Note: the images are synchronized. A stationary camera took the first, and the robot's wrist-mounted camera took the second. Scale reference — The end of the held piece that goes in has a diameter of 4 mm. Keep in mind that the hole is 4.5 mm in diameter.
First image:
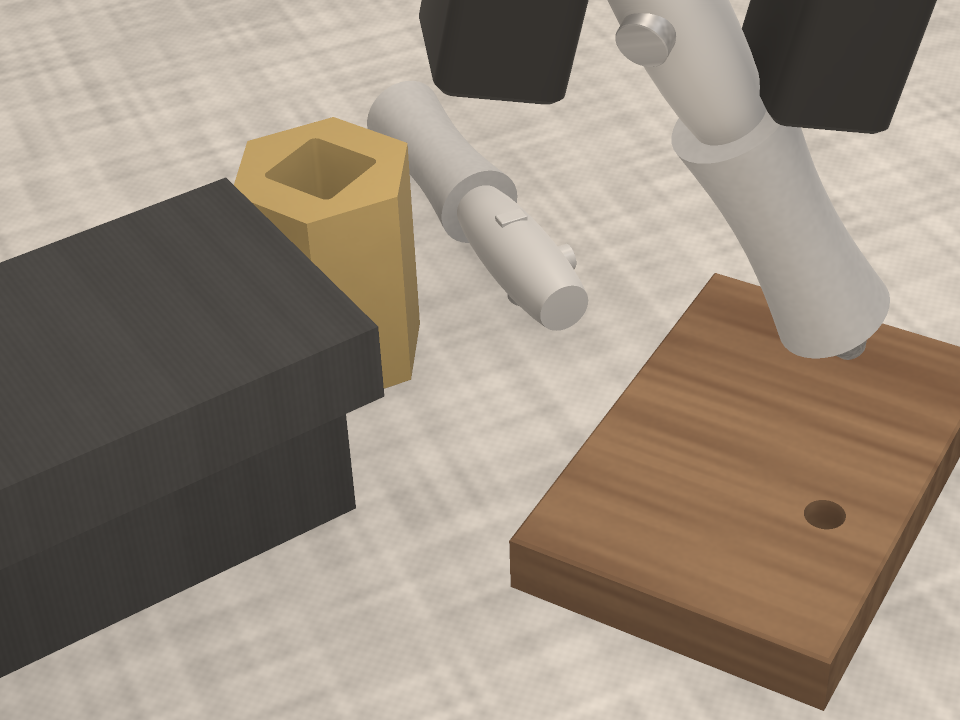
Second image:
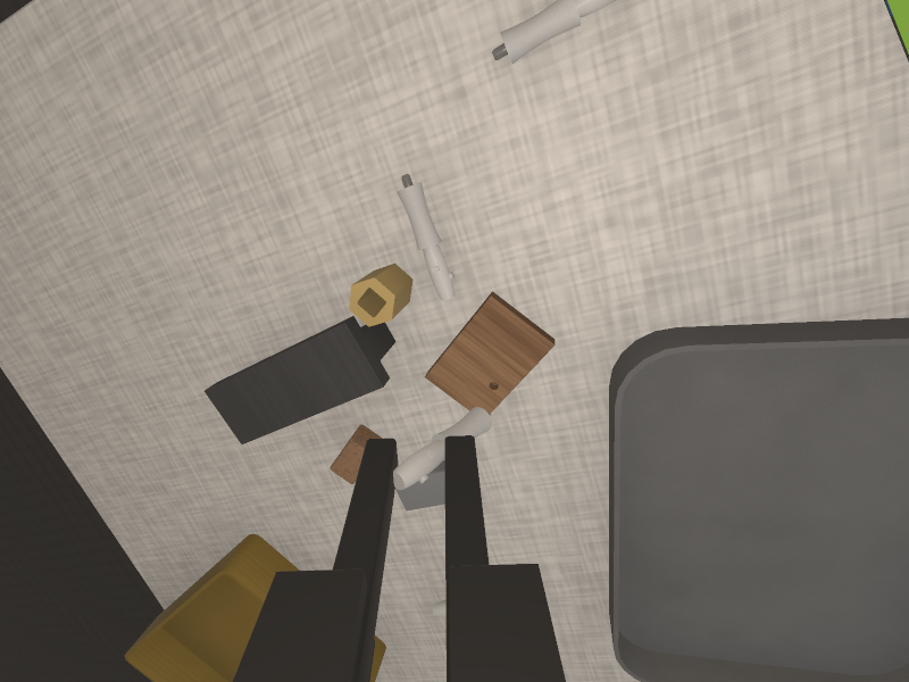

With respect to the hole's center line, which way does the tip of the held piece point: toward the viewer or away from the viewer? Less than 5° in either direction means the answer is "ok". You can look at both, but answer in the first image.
Away

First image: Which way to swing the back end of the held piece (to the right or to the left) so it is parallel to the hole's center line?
Right

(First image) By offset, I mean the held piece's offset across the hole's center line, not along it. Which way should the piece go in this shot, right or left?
It should go left.

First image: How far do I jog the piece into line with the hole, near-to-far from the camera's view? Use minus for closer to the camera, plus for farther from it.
+1.3 mm

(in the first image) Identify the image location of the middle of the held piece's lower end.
[851, 348]

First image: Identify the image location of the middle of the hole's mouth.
[824, 514]

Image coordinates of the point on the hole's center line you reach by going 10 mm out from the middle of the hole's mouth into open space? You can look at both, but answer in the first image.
[833, 446]

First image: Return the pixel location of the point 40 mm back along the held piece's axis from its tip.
[691, 44]

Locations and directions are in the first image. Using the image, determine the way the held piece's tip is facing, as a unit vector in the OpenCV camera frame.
[0.47, 0.65, 0.60]

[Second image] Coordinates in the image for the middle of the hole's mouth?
[493, 385]

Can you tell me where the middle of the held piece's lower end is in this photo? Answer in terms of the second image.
[487, 414]

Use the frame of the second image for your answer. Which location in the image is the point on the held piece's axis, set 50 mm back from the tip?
[409, 472]

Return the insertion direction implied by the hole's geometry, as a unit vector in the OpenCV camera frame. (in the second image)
[0.21, -0.37, 0.91]

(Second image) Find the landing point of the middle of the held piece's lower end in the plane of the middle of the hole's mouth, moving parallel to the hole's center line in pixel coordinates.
[493, 388]

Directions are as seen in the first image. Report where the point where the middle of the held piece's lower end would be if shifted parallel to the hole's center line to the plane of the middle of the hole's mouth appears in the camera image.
[829, 523]
